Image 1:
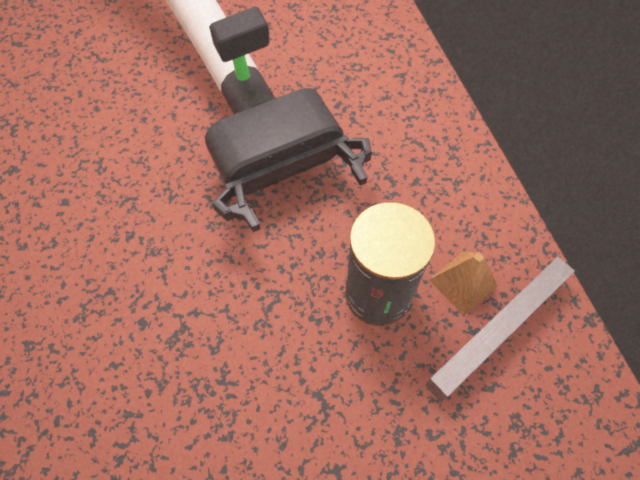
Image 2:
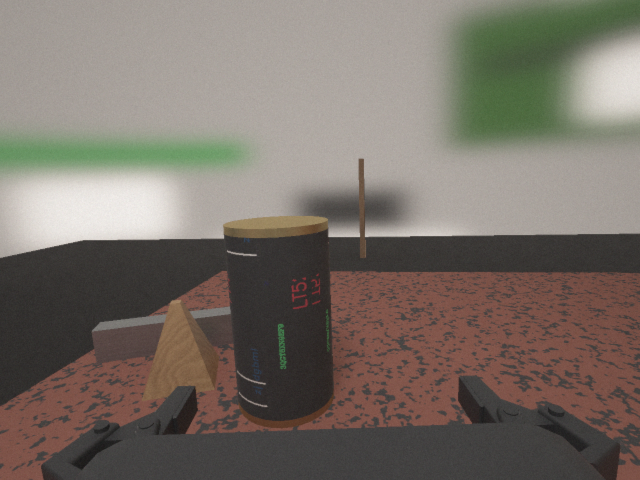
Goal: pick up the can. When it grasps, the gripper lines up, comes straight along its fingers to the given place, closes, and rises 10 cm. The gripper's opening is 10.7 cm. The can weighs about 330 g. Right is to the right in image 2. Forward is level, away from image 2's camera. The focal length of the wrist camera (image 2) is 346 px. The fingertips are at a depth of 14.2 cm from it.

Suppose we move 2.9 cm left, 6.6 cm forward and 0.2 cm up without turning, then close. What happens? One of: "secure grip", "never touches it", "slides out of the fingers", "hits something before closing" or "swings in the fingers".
slides out of the fingers
